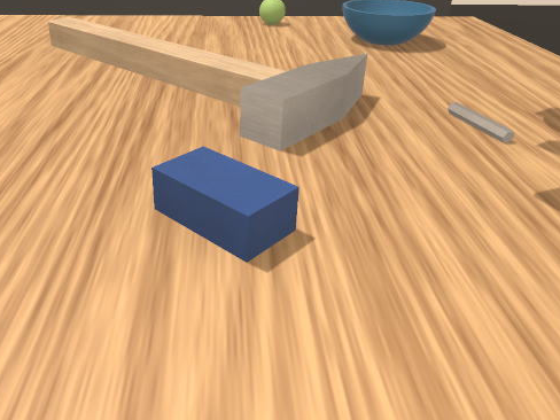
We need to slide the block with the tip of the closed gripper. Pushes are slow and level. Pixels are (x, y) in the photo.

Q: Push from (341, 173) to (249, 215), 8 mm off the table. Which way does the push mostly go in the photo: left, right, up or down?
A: left

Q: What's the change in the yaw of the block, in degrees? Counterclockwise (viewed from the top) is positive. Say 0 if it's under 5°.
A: -34
